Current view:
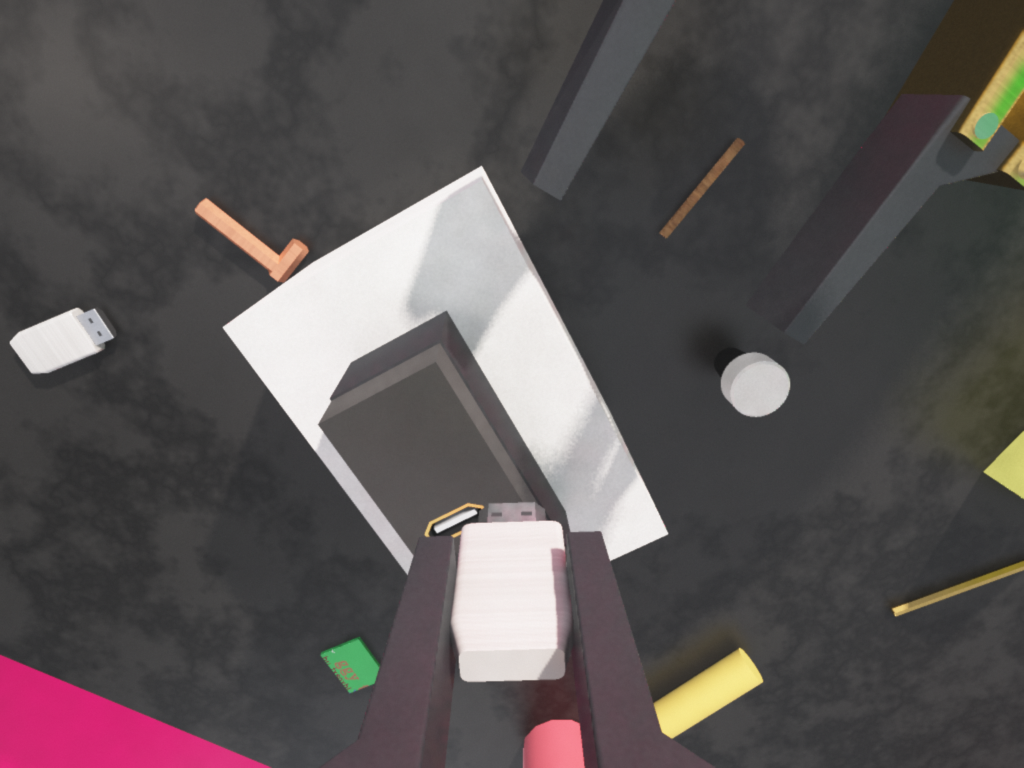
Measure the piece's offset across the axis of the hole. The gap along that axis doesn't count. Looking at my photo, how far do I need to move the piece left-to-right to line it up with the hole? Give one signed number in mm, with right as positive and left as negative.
-12.8 mm
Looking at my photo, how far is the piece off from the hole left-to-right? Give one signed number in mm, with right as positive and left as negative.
+12.8 mm
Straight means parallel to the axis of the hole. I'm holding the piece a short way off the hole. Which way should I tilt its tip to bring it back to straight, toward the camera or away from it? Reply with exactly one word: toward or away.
away
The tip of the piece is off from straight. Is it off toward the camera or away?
toward
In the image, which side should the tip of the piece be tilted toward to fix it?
Left
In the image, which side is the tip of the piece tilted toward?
Right
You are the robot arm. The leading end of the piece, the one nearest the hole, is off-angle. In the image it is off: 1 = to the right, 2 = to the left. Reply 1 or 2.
1
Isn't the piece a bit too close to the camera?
Yes
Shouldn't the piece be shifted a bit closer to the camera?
No
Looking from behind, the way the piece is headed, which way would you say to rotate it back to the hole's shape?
Counterclockwise.
